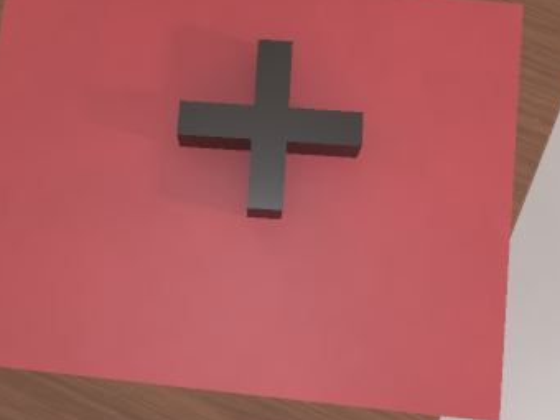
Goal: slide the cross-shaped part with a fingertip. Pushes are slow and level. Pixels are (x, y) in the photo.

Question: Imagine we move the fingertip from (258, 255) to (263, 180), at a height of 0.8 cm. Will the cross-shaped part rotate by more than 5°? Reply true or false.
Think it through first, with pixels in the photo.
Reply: In the photo, it goes mostly up.
The center of mass is at (269, 129).
The push's line passes through the center of mass.
Pushing up, through the center of mass, slides it with almost no turn.
Answer: false
